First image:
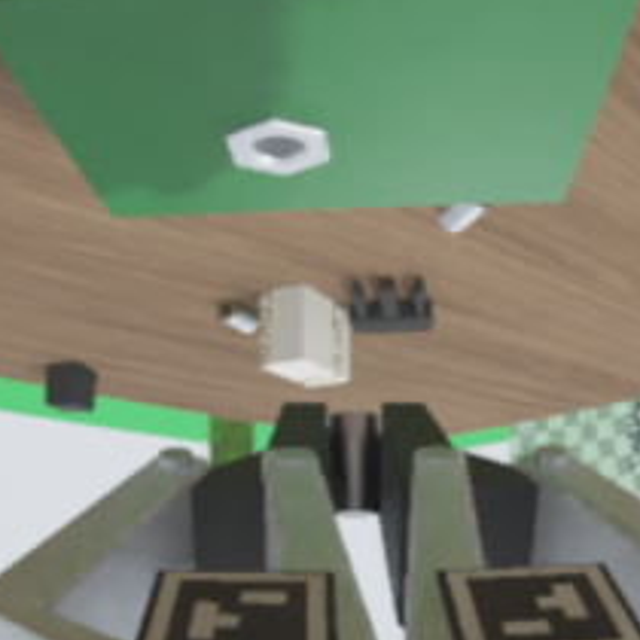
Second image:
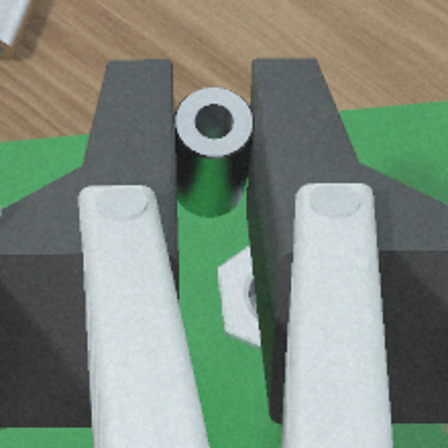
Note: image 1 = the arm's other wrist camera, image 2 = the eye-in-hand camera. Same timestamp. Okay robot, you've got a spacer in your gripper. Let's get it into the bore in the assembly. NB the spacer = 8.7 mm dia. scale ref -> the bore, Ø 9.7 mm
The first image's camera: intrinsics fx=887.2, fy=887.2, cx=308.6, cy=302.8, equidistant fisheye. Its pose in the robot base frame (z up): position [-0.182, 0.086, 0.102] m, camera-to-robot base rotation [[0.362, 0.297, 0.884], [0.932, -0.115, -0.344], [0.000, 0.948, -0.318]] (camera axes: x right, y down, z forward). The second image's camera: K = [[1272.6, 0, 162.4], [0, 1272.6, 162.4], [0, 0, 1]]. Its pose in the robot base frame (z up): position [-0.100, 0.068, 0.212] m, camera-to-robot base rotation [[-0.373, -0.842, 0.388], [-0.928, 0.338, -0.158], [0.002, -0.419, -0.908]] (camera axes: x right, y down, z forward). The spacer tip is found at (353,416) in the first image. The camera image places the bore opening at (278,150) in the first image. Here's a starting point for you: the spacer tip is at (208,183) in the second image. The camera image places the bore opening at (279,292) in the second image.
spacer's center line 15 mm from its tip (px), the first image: (354,507)
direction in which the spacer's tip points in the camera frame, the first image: [0.00, -0.95, 0.32]
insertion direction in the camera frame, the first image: [0.00, -0.95, 0.32]
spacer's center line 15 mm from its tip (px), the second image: (213,127)
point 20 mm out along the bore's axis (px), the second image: (291,246)
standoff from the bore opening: 51.3 mm
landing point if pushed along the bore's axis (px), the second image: (197,317)
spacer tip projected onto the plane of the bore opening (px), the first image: (348,140)

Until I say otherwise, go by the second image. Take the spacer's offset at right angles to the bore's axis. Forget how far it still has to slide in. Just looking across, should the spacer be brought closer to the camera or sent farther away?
farther away

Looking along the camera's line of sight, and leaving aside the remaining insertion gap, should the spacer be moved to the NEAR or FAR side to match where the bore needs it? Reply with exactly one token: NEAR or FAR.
FAR

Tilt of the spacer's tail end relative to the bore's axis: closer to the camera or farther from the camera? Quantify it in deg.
0°

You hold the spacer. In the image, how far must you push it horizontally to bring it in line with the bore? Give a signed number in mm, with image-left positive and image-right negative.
-12.0 mm

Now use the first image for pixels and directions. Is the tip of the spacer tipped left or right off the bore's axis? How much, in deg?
0°

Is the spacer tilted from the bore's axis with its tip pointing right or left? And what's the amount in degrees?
0°
